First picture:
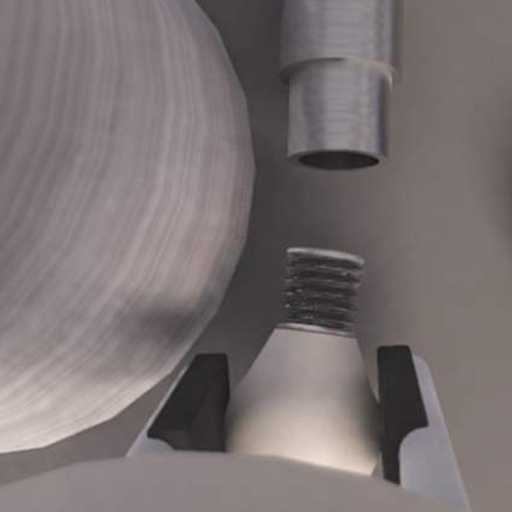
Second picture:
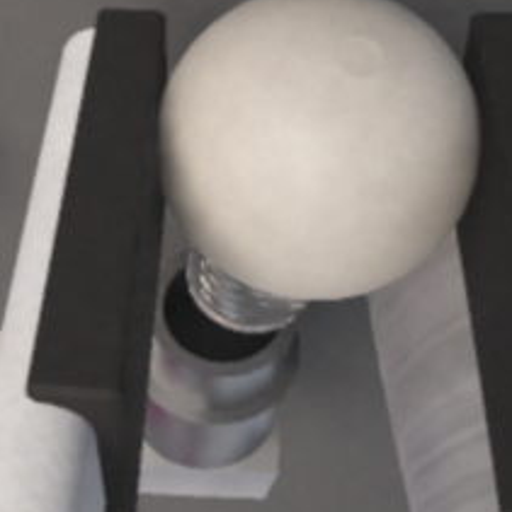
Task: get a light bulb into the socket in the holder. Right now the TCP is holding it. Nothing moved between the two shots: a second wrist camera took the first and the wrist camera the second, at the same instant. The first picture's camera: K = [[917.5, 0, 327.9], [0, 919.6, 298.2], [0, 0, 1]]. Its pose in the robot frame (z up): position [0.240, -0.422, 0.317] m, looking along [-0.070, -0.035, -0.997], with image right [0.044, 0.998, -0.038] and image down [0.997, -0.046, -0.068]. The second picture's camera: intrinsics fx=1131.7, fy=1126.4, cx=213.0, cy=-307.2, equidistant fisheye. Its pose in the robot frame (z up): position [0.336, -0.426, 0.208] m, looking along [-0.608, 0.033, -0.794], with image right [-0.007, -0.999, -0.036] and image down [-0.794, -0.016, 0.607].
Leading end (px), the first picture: [325, 253]
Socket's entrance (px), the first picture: [338, 160]
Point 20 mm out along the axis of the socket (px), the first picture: [336, 273]
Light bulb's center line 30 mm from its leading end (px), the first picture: [303, 427]
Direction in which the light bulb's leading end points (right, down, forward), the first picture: [0.13, -0.99, 0.07]
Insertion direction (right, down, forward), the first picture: [0.02, -1.00, 0.07]
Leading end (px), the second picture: [249, 276]
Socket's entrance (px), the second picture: [223, 308]
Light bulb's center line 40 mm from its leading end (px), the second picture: [346, 84]
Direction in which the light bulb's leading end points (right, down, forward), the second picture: [-0.16, 0.78, 0.61]
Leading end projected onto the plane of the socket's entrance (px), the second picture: [237, 328]
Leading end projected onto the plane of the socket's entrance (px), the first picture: [328, 157]
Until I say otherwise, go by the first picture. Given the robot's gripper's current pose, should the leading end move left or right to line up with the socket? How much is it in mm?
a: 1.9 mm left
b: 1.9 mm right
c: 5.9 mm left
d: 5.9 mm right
b
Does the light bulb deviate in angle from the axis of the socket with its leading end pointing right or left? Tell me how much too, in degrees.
Right, 6°
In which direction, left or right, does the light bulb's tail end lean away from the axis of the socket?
Left
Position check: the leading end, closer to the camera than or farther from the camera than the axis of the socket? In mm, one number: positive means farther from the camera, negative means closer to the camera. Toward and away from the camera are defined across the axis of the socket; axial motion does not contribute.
-2.6
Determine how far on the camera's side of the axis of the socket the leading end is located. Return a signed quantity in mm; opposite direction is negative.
2.6
